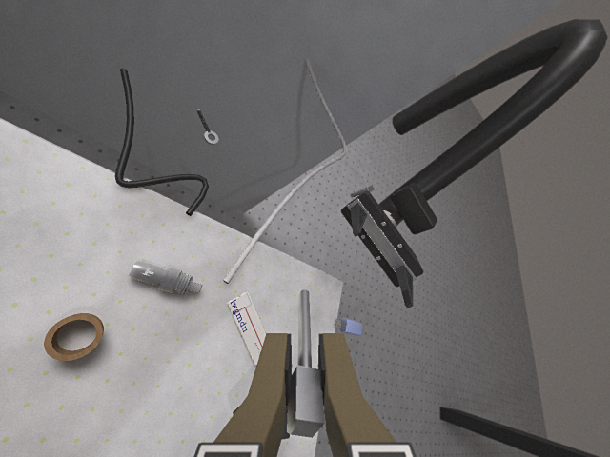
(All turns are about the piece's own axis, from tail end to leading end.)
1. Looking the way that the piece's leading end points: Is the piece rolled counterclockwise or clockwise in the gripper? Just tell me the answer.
Clockwise
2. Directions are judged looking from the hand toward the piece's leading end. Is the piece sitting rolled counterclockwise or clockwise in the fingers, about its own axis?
Clockwise
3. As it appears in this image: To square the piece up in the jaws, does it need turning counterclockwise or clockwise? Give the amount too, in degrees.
Counterclockwise, 20°
